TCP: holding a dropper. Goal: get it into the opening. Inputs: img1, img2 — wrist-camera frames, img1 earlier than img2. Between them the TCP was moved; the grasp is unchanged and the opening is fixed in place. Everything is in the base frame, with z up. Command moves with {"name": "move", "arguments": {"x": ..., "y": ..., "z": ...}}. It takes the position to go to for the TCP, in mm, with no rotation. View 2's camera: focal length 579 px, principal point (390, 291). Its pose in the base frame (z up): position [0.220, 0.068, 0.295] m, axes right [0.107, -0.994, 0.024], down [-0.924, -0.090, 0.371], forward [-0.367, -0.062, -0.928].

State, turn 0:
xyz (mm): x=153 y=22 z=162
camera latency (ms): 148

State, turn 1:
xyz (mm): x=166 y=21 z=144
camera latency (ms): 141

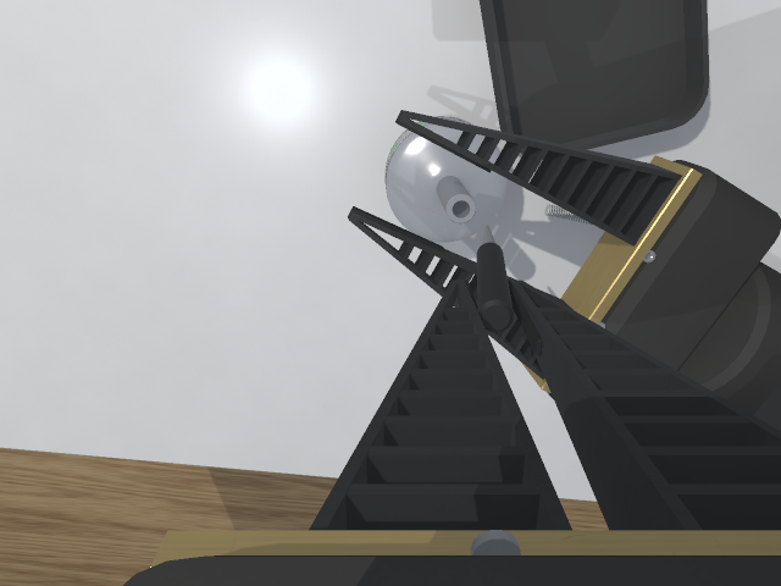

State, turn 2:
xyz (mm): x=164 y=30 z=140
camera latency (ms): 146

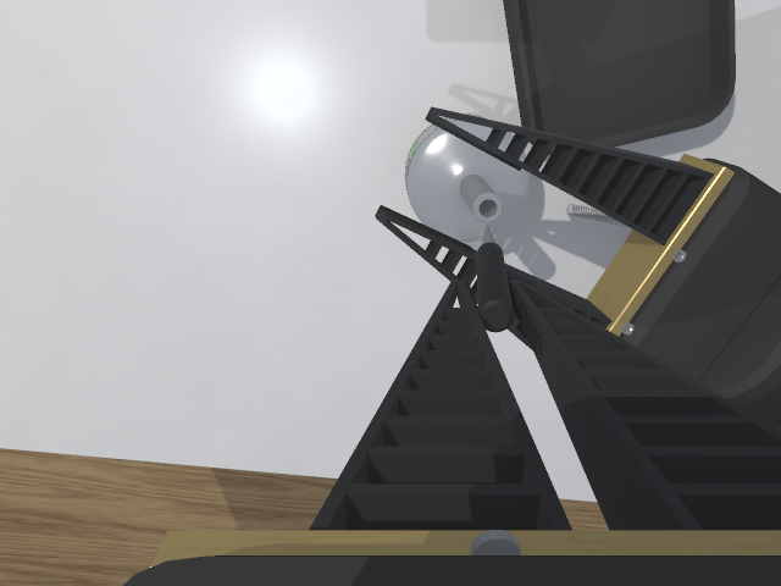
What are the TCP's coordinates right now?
x=164 y=30 z=140

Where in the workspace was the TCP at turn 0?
x=153 y=22 z=162

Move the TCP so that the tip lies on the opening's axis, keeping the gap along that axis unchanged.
{"name": "move", "arguments": {"x": 171, "y": 30, "z": 140}}
